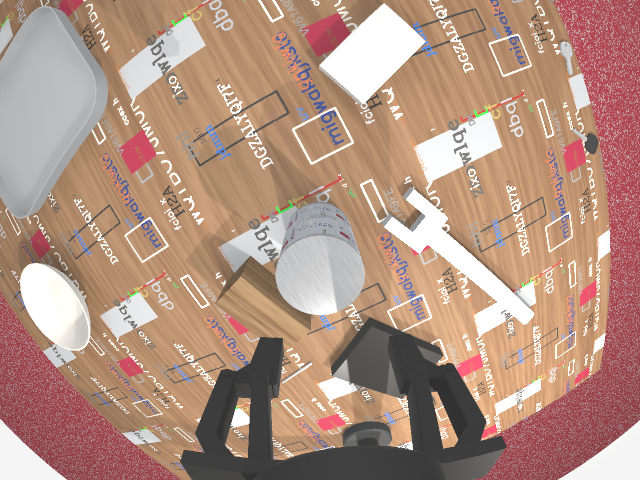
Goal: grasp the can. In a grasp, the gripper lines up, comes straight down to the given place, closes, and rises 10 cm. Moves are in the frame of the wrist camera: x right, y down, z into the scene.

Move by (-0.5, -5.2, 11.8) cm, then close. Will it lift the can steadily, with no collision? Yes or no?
No
